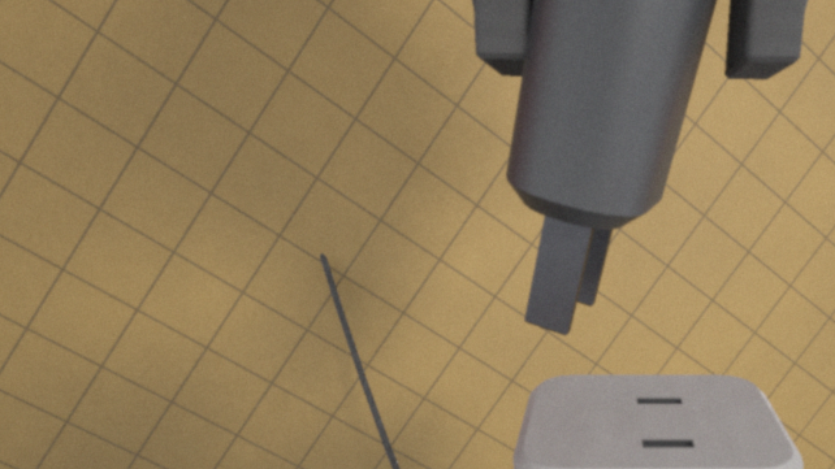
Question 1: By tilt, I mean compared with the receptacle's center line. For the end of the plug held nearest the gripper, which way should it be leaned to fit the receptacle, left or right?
left

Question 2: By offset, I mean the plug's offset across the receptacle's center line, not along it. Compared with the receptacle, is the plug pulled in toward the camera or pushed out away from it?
Pushed out

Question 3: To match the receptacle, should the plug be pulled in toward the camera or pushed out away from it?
Pulled in

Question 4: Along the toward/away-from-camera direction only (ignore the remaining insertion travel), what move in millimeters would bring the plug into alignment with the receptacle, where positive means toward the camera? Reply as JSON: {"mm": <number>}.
{"mm": 7.7}

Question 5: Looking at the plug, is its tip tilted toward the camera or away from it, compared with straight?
away

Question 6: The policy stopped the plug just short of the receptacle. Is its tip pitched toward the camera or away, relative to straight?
Its tip is pitched away from the camera.

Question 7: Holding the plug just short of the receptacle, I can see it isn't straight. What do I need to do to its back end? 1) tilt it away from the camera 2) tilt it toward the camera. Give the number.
1

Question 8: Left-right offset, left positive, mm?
14.8 mm

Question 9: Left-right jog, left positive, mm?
-14.8 mm

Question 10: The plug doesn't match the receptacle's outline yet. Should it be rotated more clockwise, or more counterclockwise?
It should be rotated more counterclockwise.

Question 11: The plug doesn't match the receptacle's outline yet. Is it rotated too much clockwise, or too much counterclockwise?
It's rotated too much clockwise.

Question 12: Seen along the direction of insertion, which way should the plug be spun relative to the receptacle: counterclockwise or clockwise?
It should be spun counterclockwise.
